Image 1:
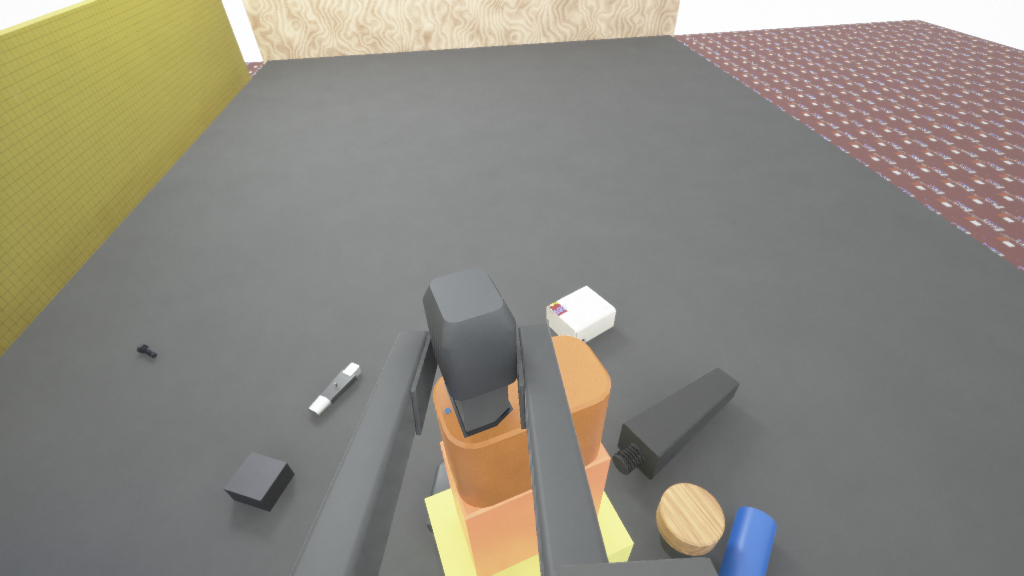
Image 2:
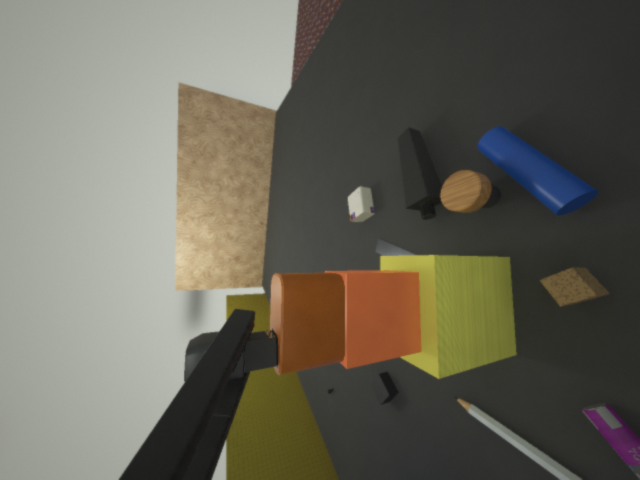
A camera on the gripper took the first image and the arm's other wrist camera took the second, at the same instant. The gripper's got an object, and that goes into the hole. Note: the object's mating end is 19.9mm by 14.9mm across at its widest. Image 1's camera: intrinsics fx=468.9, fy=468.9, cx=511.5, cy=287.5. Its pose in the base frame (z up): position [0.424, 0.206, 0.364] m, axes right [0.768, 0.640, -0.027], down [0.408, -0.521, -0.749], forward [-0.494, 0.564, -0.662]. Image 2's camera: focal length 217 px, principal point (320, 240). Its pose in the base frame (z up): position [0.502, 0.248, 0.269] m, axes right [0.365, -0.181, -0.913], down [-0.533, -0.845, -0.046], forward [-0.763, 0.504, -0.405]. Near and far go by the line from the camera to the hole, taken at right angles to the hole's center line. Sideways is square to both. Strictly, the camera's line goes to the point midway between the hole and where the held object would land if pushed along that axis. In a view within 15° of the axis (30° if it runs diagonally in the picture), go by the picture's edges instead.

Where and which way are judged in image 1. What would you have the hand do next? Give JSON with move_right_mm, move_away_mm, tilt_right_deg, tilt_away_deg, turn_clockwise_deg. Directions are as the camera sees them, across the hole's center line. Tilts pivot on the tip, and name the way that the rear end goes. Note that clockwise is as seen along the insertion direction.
{"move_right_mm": 0.0, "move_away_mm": -0.1, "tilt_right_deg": 0, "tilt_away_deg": 0, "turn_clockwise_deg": 0}
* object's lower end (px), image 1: (479, 398)
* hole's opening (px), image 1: (479, 399)
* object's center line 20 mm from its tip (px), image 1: (473, 357)
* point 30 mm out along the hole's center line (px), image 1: (471, 335)
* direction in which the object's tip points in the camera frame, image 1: [0.03, 0.75, 0.66]
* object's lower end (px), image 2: (273, 346)
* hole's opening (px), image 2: (274, 346)
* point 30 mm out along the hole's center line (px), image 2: (220, 354)
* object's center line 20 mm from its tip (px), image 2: (238, 351)
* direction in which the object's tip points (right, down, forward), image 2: [0.91, 0.04, 0.41]
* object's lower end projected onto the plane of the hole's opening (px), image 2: (274, 346)
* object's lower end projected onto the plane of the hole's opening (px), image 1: (479, 399)
